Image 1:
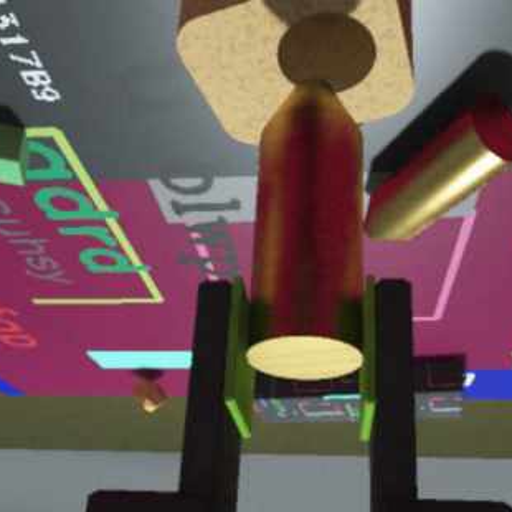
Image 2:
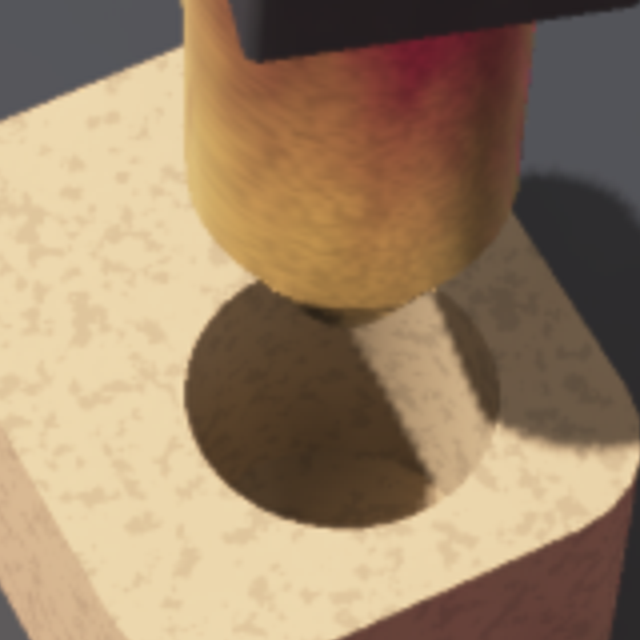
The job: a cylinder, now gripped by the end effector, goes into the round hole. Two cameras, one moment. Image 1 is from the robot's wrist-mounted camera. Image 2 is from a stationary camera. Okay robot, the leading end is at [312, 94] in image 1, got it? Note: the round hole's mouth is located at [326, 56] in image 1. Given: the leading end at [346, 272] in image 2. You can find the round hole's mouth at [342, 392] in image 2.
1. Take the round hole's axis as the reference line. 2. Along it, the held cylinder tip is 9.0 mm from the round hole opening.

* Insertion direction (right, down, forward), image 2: [-0.03, 0.46, 0.89]

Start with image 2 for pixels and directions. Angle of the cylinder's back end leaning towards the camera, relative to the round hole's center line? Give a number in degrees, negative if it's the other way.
0
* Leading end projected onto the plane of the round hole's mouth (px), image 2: [342, 358]
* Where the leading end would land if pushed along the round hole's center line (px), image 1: [314, 54]
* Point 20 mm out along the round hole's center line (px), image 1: [324, 146]
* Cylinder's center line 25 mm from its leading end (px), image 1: [309, 214]

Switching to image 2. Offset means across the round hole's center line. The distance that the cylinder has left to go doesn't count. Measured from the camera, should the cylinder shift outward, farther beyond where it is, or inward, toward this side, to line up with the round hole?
Inward

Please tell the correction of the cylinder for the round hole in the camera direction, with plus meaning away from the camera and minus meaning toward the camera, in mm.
-2.3 mm
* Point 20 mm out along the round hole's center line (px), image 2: [352, 196]

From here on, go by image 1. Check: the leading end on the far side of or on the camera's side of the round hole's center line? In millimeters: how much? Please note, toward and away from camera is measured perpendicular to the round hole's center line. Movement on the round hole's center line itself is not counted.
0.4 mm to the camera's side
